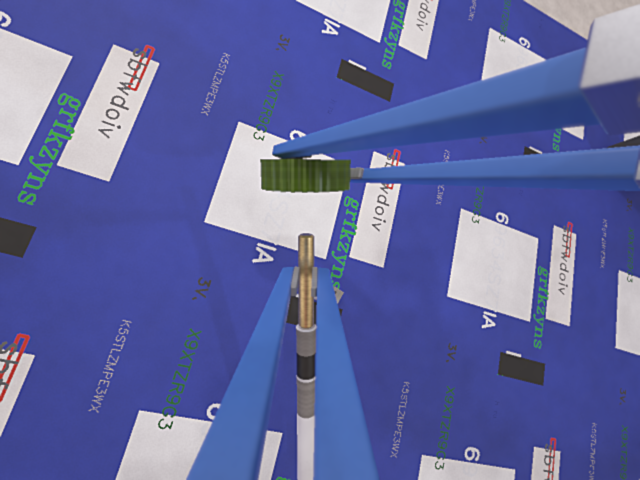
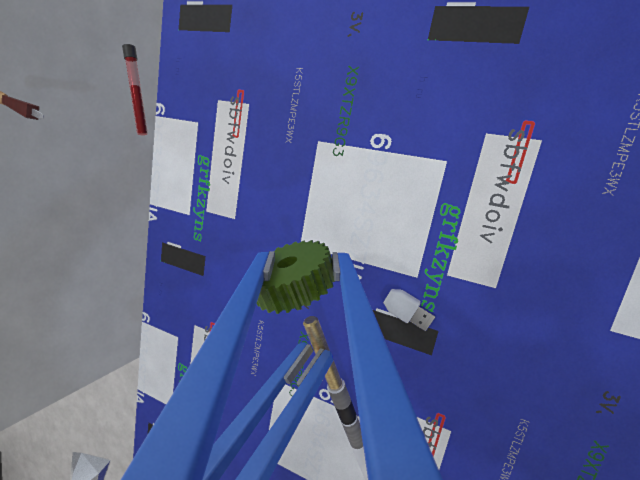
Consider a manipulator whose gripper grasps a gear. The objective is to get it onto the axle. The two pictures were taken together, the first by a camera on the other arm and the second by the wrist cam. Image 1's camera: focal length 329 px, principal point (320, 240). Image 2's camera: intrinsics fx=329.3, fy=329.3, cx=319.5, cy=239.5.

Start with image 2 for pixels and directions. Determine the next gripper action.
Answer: It's lined up and straight, so guide it straight on.
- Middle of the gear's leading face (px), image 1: (305, 188)
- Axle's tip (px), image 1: (306, 234)
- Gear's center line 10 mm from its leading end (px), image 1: (305, 163)
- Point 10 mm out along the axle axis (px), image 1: (306, 211)
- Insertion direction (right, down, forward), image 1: [-0.01, 0.97, 0.23]
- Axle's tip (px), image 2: (309, 319)
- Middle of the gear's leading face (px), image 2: (296, 285)
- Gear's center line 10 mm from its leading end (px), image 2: (288, 265)
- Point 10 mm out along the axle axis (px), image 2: (303, 302)
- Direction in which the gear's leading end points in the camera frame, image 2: [0.29, 0.86, 0.41]
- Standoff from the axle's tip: 19 mm
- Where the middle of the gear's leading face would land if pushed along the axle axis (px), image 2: (309, 319)
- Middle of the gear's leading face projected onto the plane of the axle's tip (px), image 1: (305, 234)
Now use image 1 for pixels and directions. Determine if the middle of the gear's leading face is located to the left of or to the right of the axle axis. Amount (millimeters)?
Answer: 0 mm
